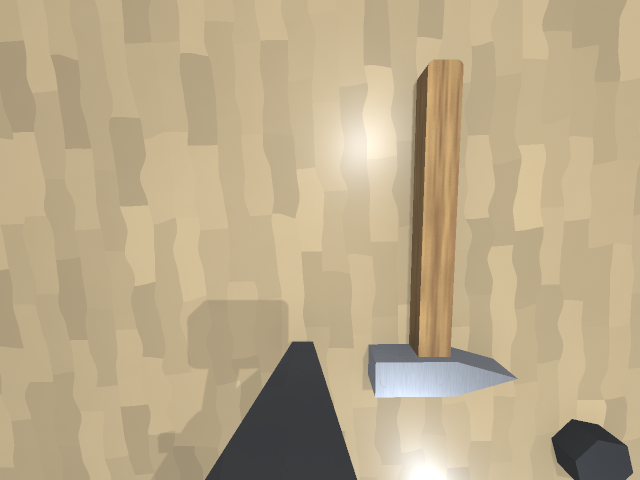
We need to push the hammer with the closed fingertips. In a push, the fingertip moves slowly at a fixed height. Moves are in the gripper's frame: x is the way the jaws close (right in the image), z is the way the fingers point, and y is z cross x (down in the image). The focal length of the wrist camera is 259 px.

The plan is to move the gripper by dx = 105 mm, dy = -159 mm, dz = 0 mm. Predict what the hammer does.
It slides, and turns clockwise by about 15° (seen from above).

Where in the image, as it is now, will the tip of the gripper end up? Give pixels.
(474, 91)

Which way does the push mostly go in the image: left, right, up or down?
up

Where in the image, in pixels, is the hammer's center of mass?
(426, 351)

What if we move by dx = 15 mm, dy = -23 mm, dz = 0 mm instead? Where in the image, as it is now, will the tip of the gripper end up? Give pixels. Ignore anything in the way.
(325, 311)

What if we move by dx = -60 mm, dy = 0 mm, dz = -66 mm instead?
(143, 429)
